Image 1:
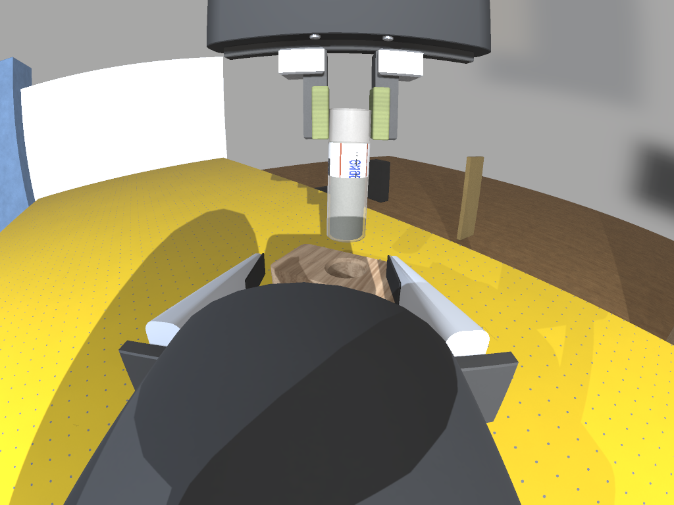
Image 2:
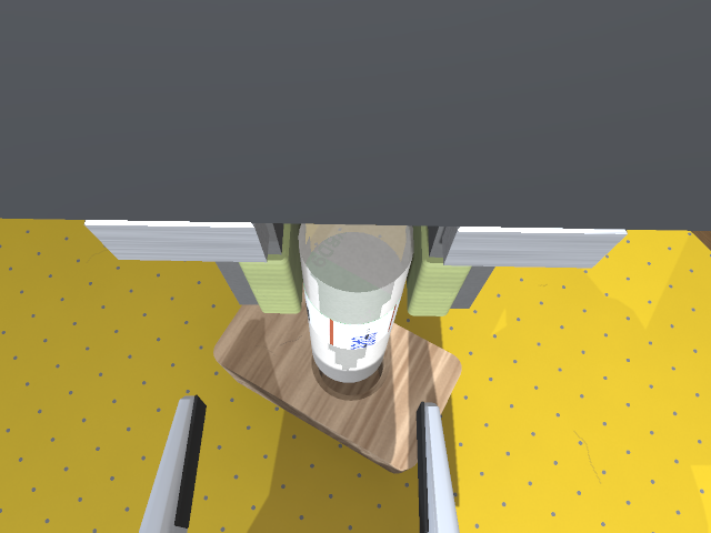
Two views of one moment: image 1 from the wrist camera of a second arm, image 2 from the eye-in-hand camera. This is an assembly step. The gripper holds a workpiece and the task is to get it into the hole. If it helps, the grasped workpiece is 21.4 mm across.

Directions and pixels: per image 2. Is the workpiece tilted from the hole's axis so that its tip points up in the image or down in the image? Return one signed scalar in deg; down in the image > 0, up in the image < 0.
+2

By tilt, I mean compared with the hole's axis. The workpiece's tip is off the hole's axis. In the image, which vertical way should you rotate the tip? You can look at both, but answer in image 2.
Up

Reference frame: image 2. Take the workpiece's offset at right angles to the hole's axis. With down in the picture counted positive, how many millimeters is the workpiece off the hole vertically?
0.7 mm

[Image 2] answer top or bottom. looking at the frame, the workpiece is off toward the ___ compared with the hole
bottom

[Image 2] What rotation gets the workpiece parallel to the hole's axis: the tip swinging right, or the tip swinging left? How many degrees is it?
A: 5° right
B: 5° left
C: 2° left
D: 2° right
D

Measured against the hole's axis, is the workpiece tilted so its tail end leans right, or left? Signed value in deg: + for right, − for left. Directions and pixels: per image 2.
+2
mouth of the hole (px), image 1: (346, 267)
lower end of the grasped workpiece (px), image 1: (345, 236)
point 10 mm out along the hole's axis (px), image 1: (346, 251)
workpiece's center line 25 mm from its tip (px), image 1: (347, 192)
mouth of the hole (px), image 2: (350, 360)
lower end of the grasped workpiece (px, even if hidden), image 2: (348, 347)
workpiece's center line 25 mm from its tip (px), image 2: (350, 319)
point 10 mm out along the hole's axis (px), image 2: (350, 353)
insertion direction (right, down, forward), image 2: [-0.01, 0.38, 0.92]
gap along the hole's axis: 19.9 mm
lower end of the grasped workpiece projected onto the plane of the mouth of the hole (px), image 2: (348, 362)
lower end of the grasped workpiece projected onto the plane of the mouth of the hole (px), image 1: (345, 267)

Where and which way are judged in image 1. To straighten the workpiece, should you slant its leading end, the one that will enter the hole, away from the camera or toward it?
away

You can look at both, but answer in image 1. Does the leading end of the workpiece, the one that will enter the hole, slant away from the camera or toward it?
toward

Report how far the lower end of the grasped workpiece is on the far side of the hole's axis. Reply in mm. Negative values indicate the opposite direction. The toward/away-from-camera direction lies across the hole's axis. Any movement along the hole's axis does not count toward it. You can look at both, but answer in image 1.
-0.7
